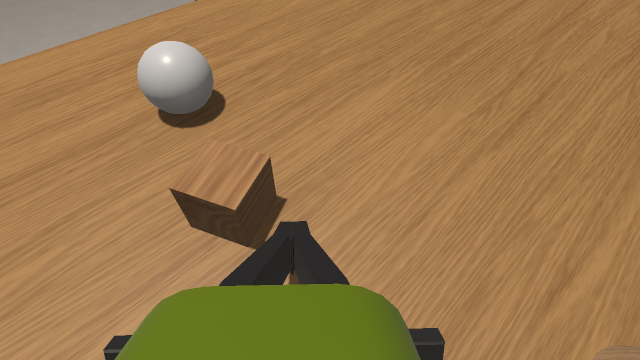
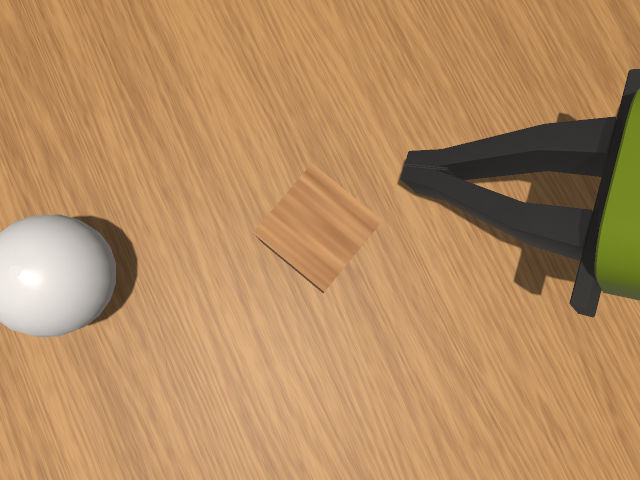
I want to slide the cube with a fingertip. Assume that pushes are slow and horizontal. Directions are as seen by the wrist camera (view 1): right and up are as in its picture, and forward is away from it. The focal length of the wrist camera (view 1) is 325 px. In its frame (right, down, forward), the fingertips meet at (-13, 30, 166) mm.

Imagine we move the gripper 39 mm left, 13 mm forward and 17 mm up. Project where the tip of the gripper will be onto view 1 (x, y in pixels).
(224, 203)

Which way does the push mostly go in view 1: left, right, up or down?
left

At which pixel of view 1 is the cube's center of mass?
(229, 192)

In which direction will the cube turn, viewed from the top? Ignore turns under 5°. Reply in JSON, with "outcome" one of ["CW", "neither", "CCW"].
{"outcome": "CW"}
